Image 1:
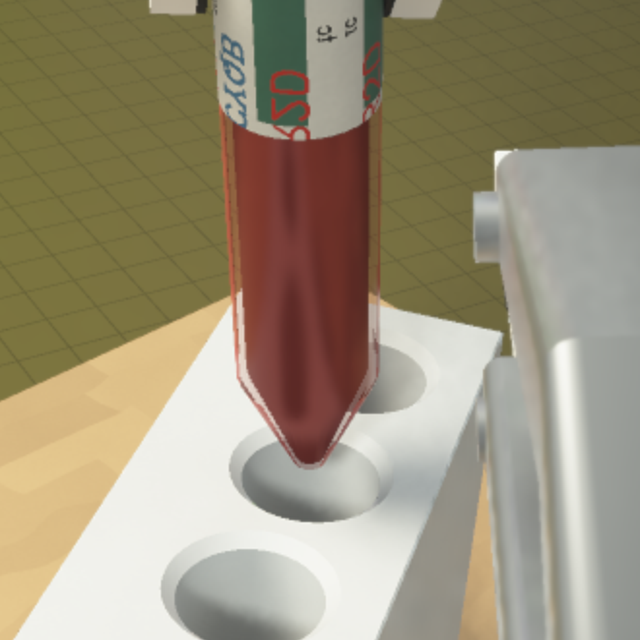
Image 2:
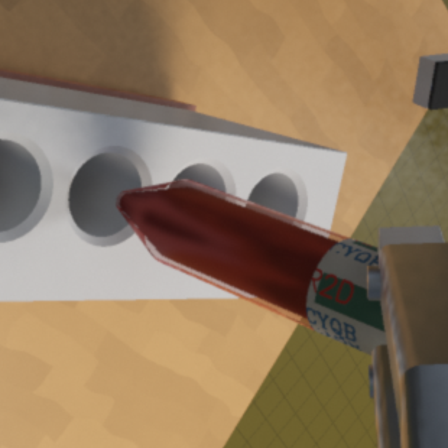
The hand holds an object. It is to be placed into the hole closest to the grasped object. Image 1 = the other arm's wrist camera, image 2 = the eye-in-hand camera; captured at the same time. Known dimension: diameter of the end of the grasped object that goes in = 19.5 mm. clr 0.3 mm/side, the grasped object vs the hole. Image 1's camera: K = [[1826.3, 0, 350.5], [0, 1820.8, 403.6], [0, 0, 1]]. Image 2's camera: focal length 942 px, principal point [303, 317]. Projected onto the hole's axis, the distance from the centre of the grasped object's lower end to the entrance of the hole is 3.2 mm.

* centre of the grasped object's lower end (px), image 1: [309, 457]
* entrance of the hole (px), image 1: [311, 469]
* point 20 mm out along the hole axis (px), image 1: [320, 356]
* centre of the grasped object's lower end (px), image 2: [123, 200]
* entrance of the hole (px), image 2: [110, 197]
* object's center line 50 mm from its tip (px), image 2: [290, 267]
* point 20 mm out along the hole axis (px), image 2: [162, 217]
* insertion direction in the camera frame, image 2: [-0.70, -0.31, 0.65]
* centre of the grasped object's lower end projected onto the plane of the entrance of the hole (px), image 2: [116, 197]
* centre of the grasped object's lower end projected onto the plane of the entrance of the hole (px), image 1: [308, 475]
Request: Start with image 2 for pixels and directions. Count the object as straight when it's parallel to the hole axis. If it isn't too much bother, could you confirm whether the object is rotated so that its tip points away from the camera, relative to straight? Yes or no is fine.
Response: No
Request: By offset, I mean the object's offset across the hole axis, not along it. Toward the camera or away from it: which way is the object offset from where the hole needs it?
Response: Away
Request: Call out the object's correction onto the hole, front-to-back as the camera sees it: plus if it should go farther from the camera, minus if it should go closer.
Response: -1 mm
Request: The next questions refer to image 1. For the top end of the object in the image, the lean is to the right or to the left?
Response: left
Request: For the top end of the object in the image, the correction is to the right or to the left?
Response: right
